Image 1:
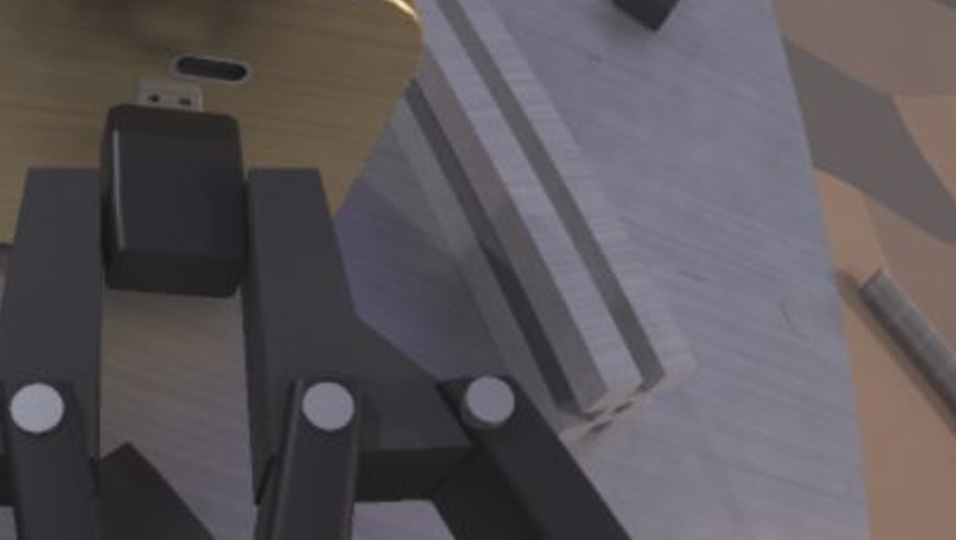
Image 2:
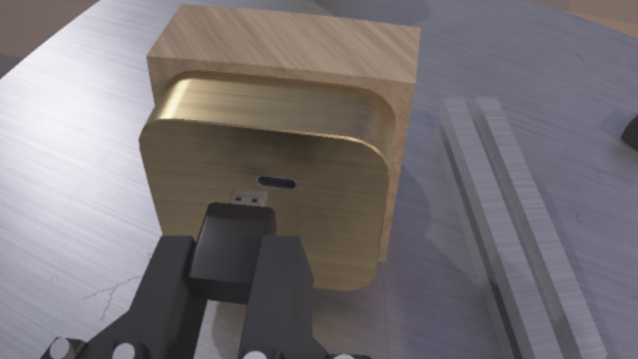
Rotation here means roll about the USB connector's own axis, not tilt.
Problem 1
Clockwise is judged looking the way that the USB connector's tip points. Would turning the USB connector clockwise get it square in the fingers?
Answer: no
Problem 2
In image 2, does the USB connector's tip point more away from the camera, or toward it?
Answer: away
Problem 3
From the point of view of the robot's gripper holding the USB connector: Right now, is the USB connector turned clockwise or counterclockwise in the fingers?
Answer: clockwise
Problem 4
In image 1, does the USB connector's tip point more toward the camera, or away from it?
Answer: away
